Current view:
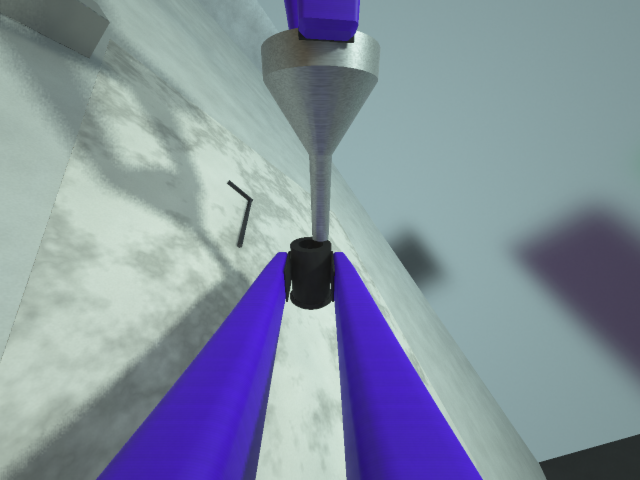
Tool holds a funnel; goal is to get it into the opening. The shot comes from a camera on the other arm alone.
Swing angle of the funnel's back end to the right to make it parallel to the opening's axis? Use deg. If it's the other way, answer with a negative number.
0.0
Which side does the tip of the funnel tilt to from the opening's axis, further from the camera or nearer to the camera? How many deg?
0.0 degrees
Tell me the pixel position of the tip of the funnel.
[320, 238]
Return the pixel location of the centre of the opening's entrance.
[310, 243]
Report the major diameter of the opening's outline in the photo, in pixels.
25 px
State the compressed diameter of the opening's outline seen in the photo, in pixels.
9 px
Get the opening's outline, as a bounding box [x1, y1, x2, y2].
[298, 239, 323, 248]
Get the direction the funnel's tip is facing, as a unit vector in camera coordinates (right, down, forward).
[0.00, 0.93, 0.36]
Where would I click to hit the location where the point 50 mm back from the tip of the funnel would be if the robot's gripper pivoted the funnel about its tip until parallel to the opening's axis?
[320, 131]
